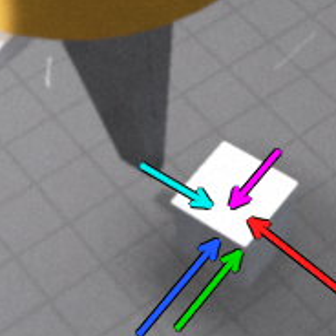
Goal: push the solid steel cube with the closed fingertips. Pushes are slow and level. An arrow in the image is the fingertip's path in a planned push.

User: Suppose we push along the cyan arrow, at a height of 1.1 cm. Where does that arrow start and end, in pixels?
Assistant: From [142, 166] to [208, 204]

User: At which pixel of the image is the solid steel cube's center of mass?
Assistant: [235, 216]

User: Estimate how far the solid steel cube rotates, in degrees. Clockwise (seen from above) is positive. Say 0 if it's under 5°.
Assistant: 0
